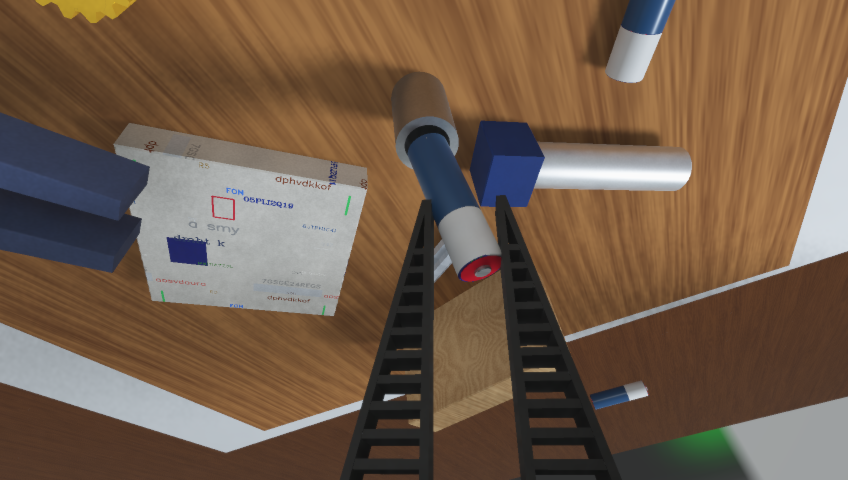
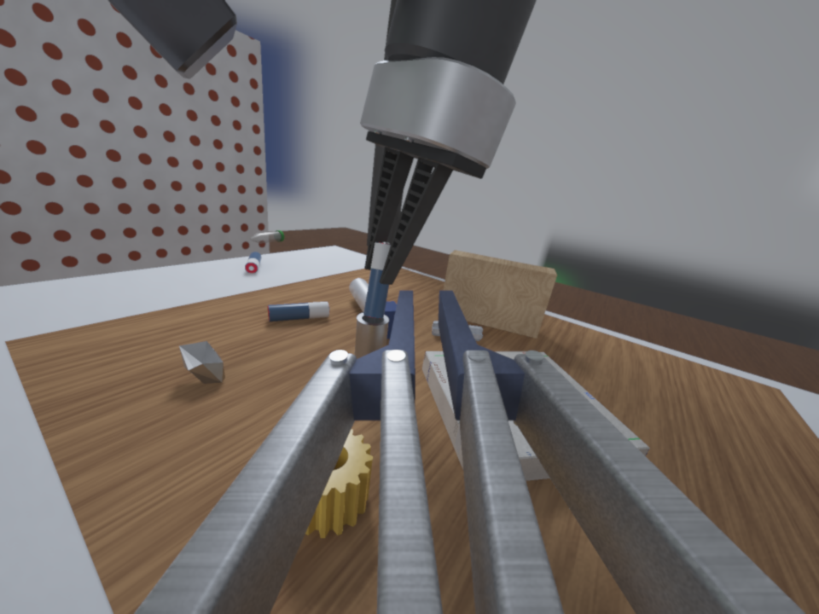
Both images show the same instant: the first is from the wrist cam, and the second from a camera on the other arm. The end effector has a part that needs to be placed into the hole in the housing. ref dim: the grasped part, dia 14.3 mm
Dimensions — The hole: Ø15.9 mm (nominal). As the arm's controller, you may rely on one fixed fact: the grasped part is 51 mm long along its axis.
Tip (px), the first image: (427, 148)
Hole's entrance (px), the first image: (427, 145)
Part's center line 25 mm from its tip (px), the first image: (451, 203)
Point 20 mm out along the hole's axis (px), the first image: (434, 180)
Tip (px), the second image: (373, 316)
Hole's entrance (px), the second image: (373, 318)
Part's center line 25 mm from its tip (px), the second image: (379, 280)
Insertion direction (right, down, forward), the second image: [-0.13, 0.92, 0.38]
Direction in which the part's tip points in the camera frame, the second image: [-0.18, 0.98, 0.11]
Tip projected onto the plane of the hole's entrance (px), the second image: (373, 318)
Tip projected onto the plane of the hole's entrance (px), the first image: (426, 145)

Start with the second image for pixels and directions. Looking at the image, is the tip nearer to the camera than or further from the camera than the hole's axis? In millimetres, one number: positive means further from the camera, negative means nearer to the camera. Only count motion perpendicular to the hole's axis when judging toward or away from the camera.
-0.2

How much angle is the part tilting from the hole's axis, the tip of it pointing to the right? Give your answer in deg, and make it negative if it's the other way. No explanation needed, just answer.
-4

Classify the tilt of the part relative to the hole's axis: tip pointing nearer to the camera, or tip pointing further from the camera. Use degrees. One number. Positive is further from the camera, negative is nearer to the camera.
-16

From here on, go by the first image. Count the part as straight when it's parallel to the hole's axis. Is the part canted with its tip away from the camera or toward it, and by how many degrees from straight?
Tip toward the camera, 13°

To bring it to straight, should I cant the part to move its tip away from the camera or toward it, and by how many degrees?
Tip away from the camera, 13°
